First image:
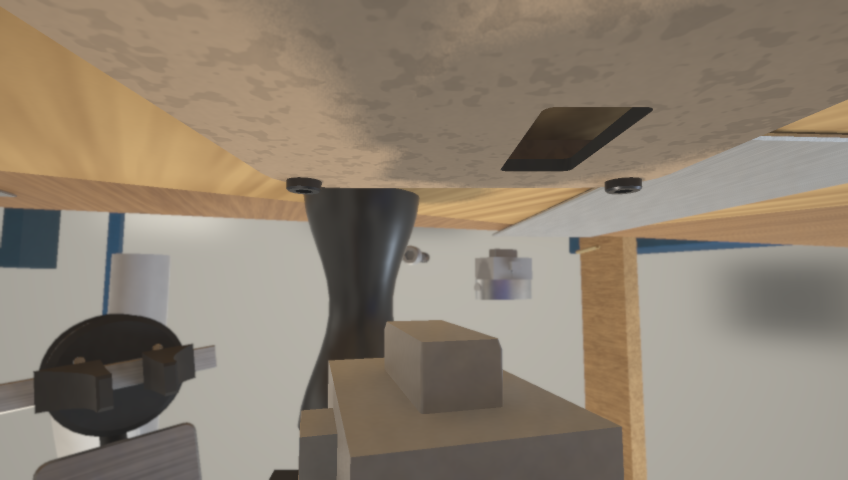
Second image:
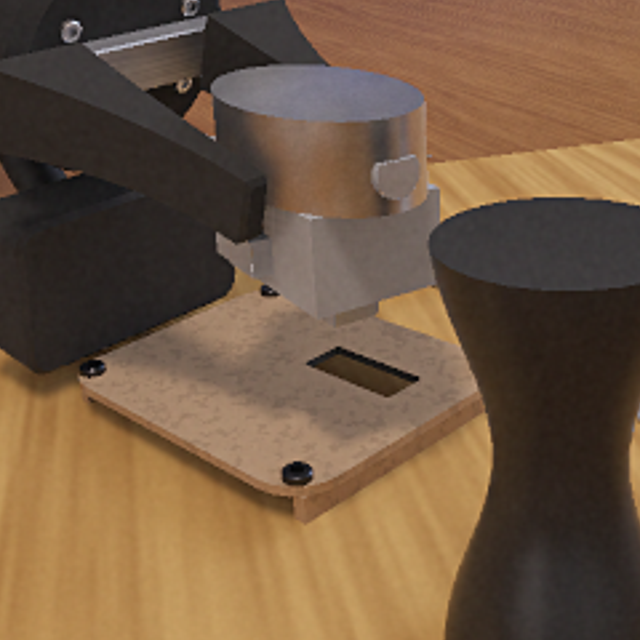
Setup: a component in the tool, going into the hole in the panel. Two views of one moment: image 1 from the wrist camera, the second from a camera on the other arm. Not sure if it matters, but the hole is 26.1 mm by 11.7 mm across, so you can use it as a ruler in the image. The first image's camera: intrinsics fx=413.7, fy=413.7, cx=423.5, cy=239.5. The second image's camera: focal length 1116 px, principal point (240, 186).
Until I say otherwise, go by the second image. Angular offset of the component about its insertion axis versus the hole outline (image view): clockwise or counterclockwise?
clockwise

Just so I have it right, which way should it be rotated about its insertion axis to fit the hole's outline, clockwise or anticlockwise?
Anticlockwise

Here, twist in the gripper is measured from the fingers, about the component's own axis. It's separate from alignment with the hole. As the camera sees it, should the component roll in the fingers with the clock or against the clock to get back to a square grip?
against the clock

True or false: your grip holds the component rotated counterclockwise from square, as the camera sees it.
False

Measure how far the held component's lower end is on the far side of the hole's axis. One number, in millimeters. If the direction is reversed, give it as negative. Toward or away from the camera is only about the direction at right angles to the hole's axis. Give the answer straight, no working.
-17.2

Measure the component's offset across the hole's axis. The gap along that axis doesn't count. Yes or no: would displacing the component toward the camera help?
No

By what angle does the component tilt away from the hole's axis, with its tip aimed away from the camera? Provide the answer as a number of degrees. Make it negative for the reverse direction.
0

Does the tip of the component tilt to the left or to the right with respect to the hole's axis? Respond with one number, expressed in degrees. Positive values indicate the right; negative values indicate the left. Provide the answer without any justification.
0

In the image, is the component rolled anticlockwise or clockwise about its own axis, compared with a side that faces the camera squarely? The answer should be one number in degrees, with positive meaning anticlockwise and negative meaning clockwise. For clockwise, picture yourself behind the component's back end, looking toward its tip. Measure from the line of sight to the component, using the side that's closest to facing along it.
+29

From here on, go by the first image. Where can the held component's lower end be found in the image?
(433, 328)

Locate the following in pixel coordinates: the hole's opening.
(560, 146)

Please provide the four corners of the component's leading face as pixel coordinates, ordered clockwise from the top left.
(386, 321), (441, 319), (499, 338), (422, 342)

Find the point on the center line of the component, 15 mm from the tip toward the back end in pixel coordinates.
(433, 434)

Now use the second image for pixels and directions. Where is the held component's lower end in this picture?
(326, 302)

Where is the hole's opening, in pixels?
(361, 370)

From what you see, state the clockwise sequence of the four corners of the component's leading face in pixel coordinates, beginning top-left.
(278, 290), (318, 279), (377, 315), (334, 327)

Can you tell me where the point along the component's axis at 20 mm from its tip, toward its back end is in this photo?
(319, 211)

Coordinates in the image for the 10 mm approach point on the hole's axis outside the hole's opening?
(359, 330)

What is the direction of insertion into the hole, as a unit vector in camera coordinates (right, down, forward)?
[0.09, 0.95, 0.30]

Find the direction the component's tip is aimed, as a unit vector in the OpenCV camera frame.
[0.09, 0.95, 0.30]

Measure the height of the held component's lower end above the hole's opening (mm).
25.1 mm

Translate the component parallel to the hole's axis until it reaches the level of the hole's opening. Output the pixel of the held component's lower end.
(333, 409)

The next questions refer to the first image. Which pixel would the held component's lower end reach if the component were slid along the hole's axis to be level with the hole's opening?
(433, 161)

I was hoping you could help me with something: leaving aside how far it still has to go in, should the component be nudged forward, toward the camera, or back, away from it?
forward

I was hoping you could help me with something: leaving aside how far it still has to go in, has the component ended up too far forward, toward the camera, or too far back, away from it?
back

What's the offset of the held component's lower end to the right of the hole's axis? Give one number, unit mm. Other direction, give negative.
-17.9

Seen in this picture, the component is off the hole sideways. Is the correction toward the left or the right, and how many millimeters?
Toward the right, 17.9 mm
